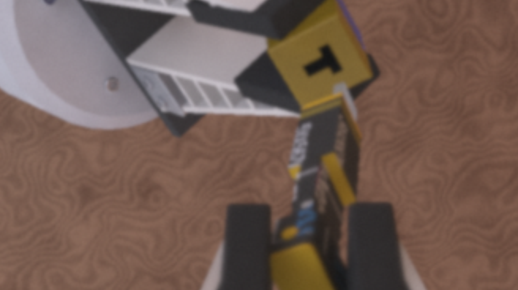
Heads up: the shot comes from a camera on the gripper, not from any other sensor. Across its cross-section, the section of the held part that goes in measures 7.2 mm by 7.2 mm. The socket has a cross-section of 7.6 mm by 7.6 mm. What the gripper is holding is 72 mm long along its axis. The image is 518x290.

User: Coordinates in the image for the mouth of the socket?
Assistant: (320, 64)

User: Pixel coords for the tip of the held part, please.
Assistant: (334, 101)

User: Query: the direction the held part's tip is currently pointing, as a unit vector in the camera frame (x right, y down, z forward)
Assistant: [0.10, -0.45, 0.89]

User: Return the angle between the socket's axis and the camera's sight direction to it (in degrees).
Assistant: 28°

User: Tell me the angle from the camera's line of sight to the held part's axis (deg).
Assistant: 23°

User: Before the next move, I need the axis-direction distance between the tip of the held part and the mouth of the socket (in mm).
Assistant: 11.6 mm

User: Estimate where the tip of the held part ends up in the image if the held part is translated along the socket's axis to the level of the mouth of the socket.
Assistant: (329, 76)

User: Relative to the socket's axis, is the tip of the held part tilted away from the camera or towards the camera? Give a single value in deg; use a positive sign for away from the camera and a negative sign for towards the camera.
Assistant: 8

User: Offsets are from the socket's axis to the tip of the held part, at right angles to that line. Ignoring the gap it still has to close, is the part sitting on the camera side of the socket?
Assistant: No

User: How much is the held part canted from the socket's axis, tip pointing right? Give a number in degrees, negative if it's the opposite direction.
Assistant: 8
